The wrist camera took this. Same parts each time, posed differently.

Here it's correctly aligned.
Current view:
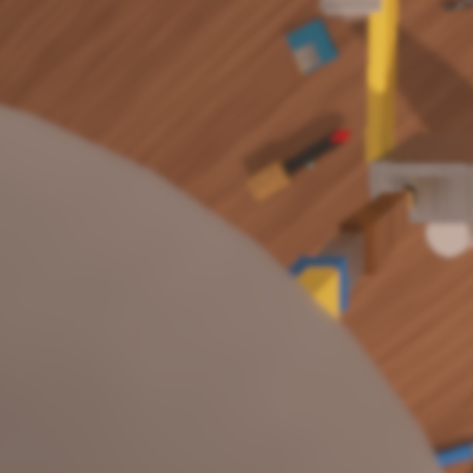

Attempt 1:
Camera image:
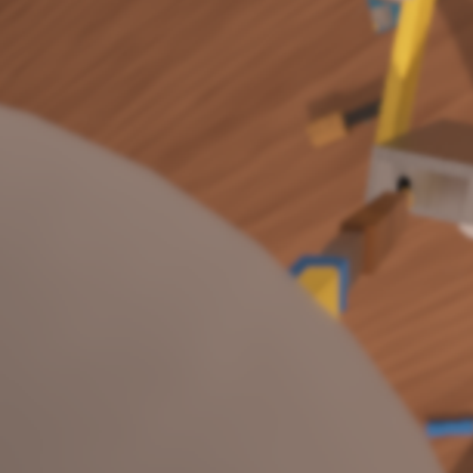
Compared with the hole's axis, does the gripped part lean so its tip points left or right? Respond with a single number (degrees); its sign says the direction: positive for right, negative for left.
-7
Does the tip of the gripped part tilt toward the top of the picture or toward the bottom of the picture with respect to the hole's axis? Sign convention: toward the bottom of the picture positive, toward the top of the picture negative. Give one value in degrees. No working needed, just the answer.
0
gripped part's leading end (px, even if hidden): [406, 198]
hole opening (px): [403, 186]

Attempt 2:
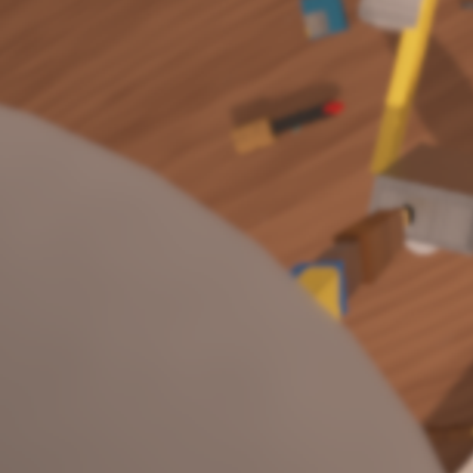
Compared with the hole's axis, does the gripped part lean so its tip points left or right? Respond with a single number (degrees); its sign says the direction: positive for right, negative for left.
-1
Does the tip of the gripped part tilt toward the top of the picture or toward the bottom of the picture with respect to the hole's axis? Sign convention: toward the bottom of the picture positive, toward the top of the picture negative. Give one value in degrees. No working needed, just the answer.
3
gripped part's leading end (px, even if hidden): [402, 217]
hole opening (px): [406, 215]

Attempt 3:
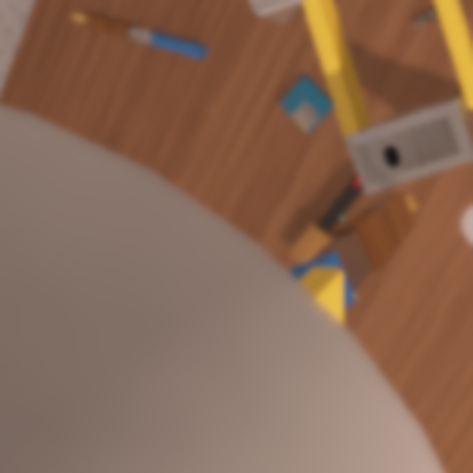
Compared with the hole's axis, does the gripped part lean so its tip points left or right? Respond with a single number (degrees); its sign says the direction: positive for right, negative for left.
0
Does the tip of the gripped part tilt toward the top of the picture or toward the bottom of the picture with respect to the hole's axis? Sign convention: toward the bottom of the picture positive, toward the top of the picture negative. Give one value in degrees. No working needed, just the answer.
0
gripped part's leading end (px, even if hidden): [407, 201]
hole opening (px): [391, 156]

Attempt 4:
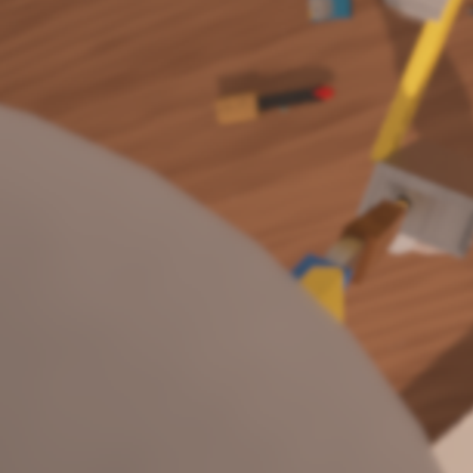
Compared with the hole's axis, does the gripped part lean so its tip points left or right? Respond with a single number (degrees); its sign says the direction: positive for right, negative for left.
0
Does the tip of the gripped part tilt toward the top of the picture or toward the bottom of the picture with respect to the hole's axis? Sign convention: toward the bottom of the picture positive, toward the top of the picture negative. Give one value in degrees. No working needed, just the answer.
0
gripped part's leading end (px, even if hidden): [400, 210]
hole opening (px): [401, 207]

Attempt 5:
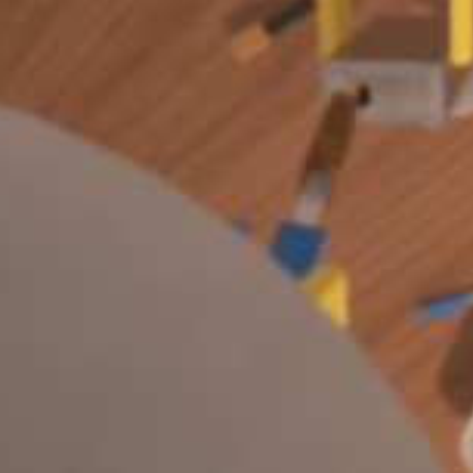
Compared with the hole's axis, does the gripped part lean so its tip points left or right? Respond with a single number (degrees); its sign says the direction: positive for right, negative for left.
-7
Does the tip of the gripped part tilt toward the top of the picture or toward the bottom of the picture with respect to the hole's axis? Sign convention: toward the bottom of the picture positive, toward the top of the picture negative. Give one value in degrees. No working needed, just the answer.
-7
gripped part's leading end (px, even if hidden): [350, 90]
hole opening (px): [362, 96]

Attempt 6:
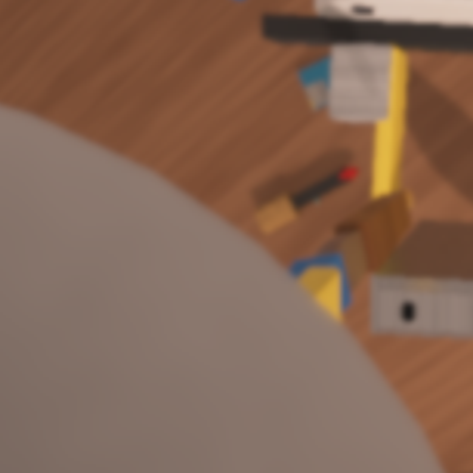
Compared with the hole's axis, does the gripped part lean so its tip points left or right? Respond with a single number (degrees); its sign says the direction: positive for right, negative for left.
-1
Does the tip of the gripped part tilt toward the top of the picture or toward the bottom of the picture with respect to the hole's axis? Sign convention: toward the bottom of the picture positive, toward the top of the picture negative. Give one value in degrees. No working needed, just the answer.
0
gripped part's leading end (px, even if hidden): [406, 198]
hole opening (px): [408, 311]

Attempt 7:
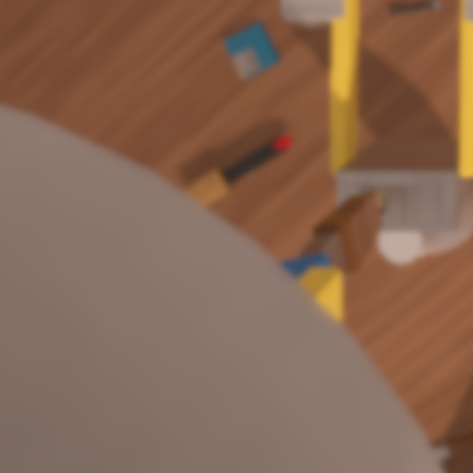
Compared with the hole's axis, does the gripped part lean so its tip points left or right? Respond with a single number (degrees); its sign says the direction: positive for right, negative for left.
0
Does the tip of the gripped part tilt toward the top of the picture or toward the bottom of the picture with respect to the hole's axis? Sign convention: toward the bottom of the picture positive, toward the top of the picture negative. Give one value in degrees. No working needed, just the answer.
0
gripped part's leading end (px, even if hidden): [375, 200]
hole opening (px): [376, 205]
